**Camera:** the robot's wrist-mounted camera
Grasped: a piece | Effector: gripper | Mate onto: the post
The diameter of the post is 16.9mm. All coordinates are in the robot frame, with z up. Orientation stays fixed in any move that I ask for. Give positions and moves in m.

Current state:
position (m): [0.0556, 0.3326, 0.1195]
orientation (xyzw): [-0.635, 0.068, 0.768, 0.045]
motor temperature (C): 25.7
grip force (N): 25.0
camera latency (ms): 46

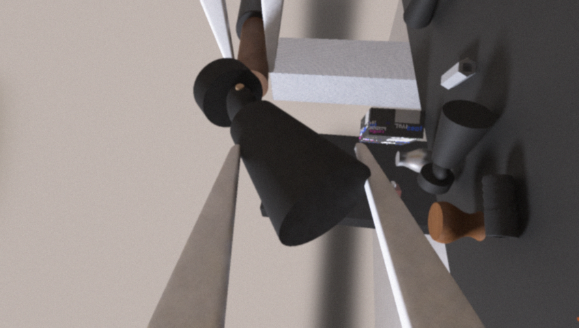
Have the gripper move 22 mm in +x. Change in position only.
[0.0220, 0.0000, 0.0000]
